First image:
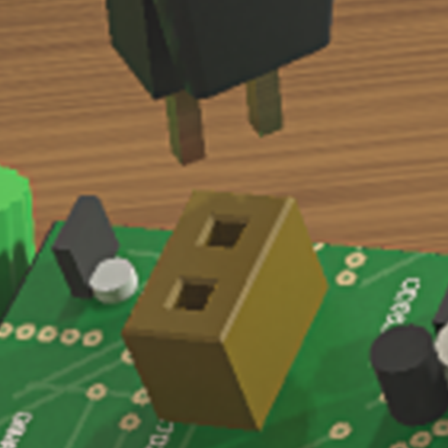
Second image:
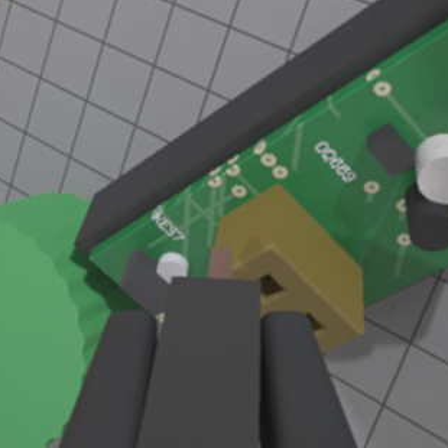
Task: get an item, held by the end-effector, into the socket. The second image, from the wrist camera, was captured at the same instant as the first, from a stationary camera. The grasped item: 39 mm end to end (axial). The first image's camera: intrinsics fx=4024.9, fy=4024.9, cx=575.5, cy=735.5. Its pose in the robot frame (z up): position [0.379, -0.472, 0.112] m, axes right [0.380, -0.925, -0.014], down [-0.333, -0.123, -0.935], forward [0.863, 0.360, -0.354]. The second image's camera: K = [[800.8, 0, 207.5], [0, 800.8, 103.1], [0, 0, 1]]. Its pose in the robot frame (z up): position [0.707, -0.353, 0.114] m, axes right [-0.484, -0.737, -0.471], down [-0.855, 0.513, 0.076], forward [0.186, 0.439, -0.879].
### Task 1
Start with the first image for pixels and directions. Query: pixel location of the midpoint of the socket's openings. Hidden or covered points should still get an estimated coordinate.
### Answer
[207, 261]
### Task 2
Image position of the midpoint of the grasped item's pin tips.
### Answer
[227, 140]
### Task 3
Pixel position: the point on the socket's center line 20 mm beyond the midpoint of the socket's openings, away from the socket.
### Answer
[142, 102]
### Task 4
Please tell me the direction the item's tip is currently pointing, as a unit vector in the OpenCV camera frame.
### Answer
[0.01, 0.66, 0.75]
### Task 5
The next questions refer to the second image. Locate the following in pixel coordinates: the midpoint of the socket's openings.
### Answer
[286, 308]
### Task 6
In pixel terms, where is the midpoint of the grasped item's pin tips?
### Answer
[221, 286]
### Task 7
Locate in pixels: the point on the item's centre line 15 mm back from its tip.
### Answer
[212, 369]
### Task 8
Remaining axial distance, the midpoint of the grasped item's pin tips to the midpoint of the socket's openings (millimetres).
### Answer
4.8 mm
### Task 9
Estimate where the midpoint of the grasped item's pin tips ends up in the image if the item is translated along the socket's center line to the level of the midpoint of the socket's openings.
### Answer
[225, 258]
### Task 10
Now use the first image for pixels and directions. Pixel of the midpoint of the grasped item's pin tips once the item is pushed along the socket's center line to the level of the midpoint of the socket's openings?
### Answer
[242, 177]
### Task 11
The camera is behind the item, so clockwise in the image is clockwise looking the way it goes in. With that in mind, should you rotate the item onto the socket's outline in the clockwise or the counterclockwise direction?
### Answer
Rotate it in the counterclockwise direction.
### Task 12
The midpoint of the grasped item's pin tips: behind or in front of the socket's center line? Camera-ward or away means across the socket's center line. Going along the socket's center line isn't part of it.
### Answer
Behind
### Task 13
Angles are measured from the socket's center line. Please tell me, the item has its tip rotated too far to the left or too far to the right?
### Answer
Too far to the left.
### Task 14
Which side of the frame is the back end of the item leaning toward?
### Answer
Right
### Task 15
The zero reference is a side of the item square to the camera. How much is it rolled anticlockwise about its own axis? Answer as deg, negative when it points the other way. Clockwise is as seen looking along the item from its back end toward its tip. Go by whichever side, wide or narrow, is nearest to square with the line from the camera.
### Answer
23
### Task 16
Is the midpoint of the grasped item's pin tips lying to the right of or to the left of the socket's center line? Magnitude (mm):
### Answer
5.9 mm right
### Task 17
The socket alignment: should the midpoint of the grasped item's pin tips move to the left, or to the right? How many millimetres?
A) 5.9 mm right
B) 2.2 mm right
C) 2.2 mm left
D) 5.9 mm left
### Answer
D
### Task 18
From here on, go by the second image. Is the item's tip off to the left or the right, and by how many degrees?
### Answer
The left, 3°
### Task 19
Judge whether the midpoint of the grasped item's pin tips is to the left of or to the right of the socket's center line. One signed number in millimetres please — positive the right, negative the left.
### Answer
-8.2
